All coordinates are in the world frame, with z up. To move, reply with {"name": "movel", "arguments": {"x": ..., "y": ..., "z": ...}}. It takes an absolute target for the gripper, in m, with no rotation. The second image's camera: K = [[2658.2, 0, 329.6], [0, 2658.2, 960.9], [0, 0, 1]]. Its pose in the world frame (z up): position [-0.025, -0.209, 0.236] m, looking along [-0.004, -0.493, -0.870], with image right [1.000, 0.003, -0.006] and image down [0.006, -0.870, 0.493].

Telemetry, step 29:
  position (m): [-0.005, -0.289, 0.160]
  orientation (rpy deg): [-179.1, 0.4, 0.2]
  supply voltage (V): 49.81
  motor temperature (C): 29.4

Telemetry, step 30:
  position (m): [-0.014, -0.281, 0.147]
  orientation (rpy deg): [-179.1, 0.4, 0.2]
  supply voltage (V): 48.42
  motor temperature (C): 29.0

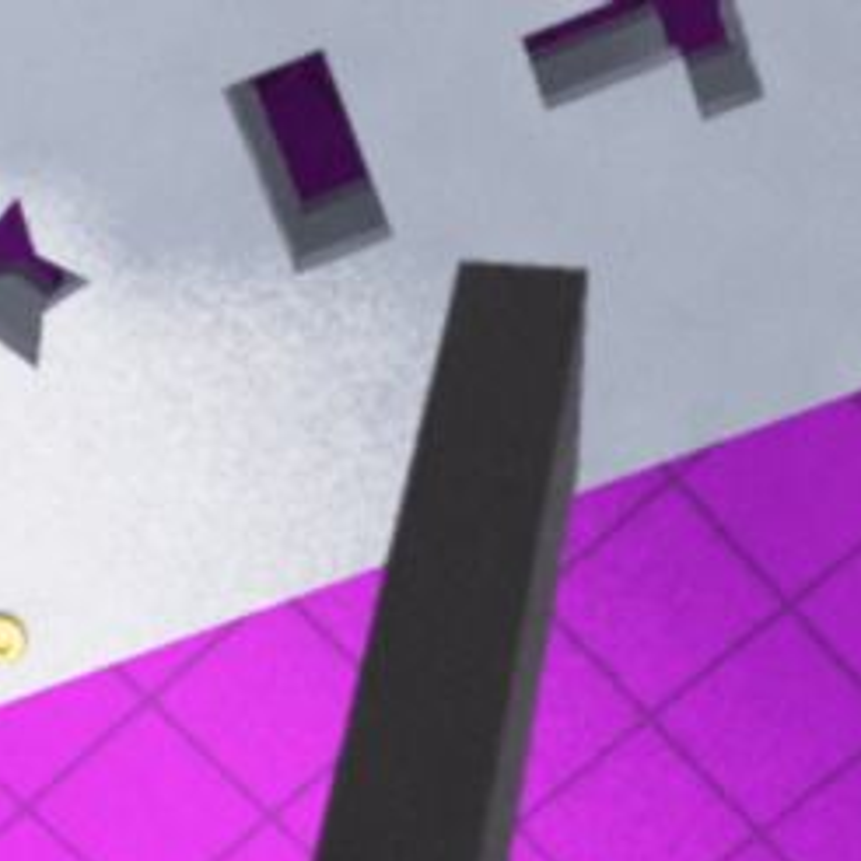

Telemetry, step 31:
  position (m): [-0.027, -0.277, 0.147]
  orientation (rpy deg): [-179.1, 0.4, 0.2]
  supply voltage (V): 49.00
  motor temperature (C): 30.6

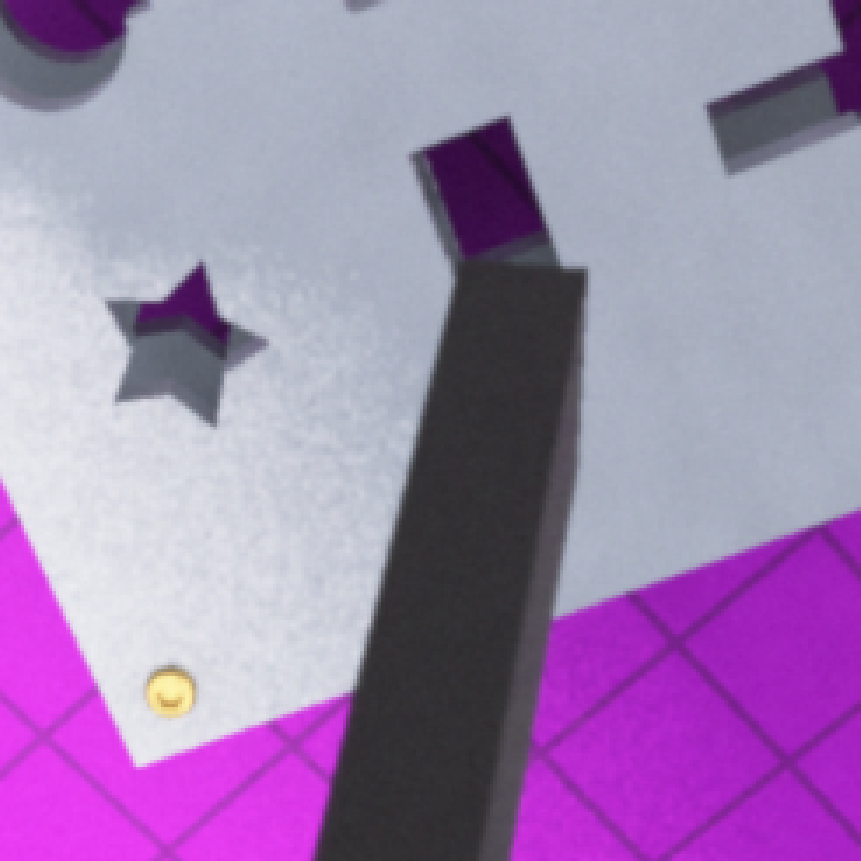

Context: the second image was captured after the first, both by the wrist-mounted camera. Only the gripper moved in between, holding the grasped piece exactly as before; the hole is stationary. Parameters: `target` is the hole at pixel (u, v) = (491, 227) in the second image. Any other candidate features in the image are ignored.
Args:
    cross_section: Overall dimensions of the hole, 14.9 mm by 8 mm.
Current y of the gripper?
-0.277 m

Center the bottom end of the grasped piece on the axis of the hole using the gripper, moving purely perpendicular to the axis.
{"name": "movel", "arguments": {"x": -0.027, "y": -0.279, "z": 0.147}}

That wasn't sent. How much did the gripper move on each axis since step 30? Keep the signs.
[-0.013, 0.004, 0.000]

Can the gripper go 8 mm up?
{"name": "movel", "arguments": {"x": -0.027, "y": -0.277, "z": 0.155}}
